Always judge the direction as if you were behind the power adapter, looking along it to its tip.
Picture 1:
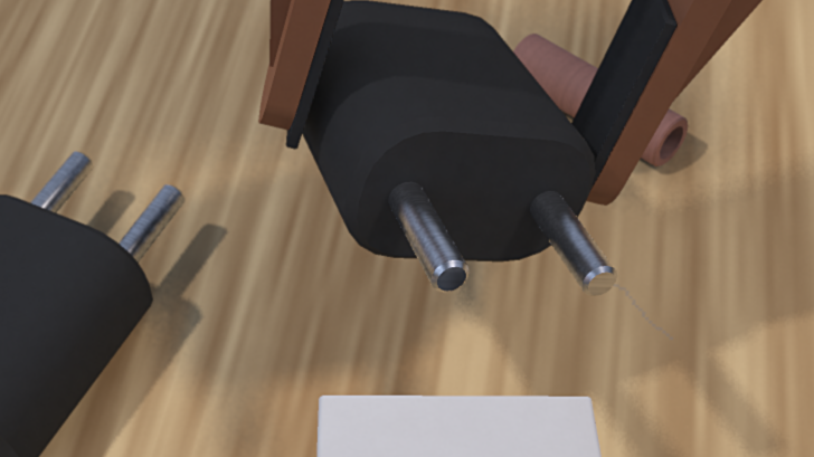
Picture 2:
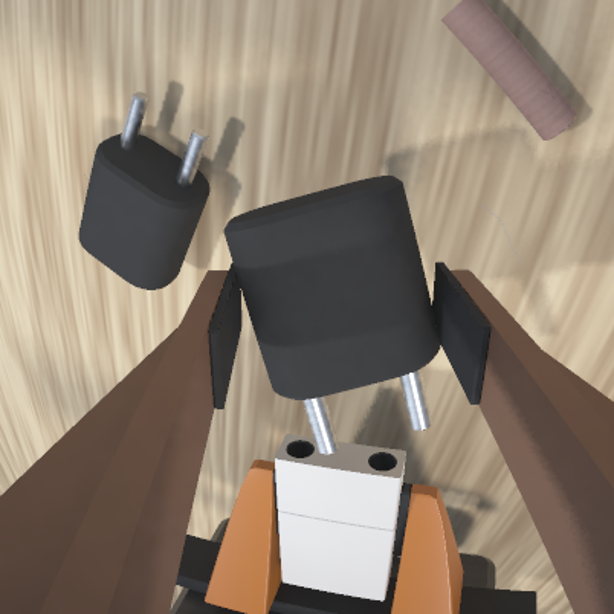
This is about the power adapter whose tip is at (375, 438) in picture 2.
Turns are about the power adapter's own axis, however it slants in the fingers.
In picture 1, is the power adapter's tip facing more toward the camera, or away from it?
Toward
